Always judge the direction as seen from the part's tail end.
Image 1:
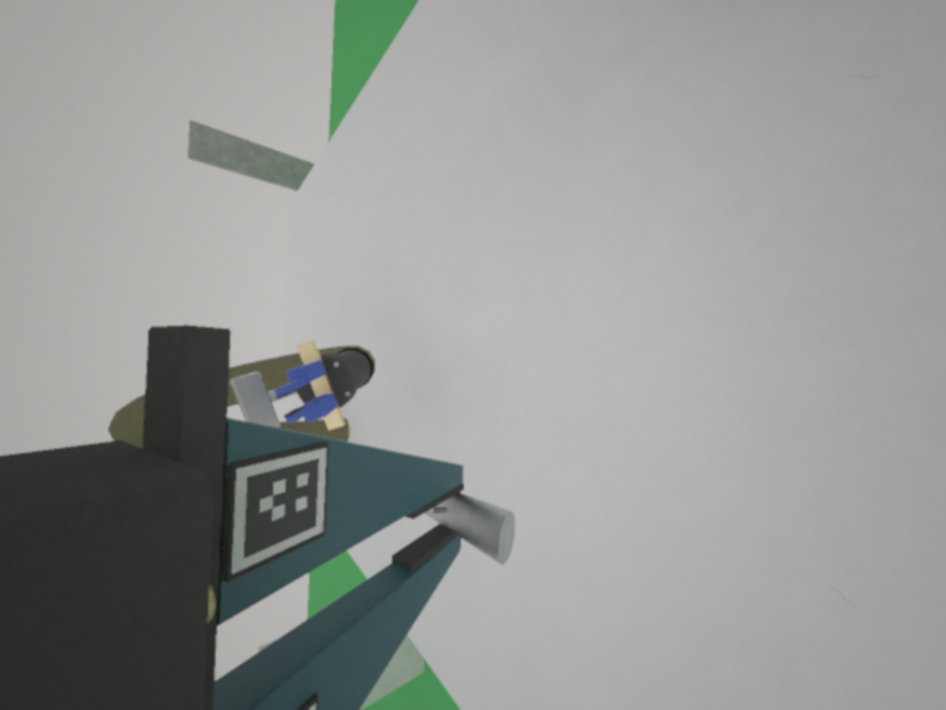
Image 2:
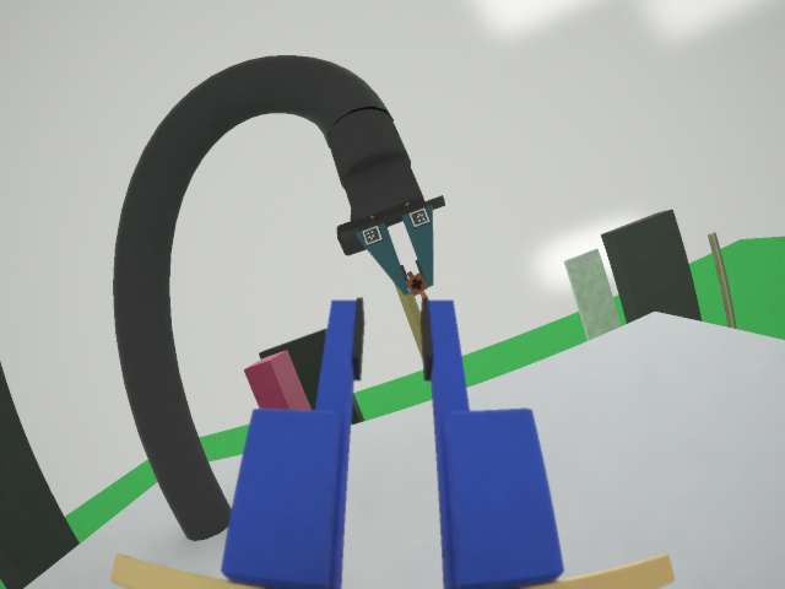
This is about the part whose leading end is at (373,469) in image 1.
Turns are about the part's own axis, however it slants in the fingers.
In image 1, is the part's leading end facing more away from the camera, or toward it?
away
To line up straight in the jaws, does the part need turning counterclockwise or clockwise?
counterclockwise
